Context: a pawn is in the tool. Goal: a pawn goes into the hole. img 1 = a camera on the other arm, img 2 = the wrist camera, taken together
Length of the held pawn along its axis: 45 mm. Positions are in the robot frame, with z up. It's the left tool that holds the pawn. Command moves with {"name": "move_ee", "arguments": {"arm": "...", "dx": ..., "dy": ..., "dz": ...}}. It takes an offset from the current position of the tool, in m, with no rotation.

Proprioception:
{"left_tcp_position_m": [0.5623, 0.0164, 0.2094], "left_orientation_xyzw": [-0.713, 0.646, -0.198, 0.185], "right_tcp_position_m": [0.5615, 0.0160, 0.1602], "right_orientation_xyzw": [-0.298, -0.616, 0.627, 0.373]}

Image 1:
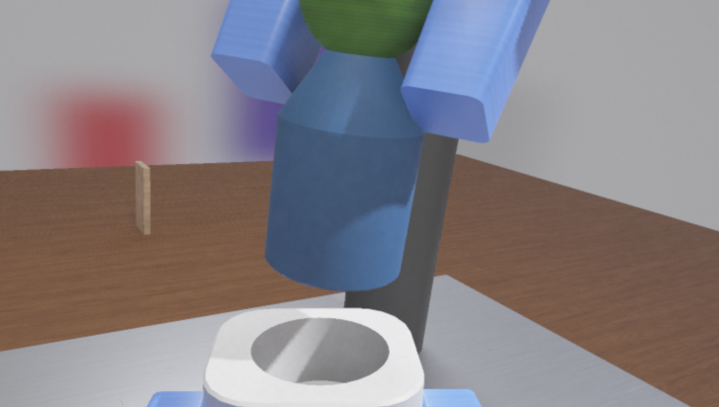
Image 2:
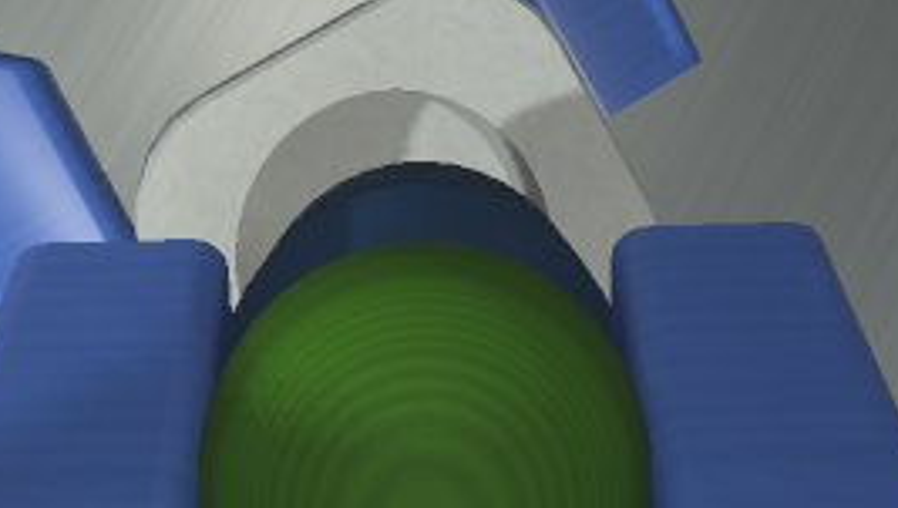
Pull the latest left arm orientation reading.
[-0.713, 0.646, -0.198, 0.185]
